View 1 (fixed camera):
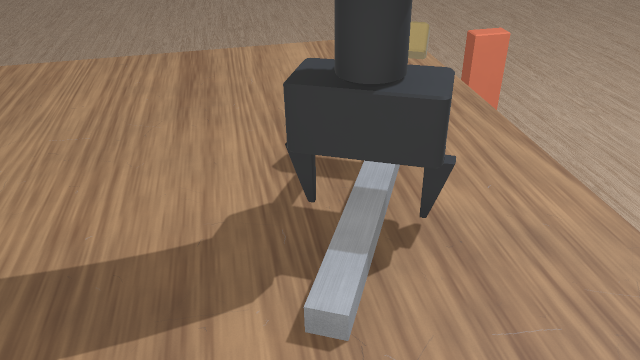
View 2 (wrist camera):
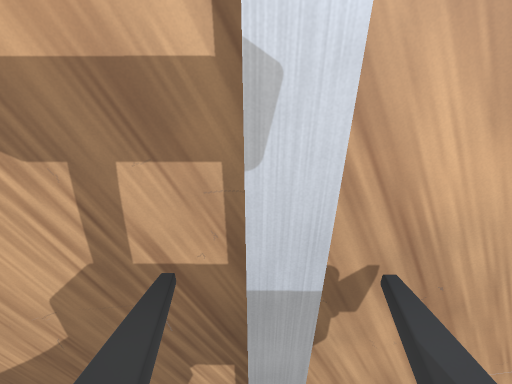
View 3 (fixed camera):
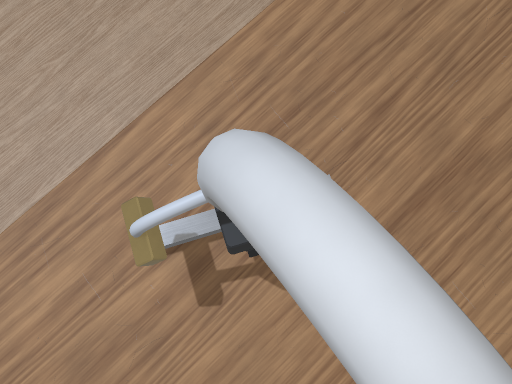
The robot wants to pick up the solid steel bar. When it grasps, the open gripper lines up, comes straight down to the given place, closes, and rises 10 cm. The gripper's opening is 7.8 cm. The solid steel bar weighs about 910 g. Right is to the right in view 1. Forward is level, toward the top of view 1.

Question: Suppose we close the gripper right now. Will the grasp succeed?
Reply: Yes.
